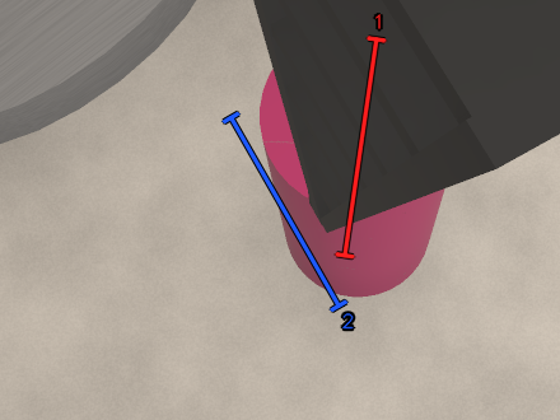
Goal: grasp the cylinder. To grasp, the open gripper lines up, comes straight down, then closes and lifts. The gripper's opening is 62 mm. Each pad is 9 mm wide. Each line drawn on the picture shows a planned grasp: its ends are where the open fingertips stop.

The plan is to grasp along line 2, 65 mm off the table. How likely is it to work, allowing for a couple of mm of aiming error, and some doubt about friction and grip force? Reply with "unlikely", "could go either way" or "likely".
unlikely
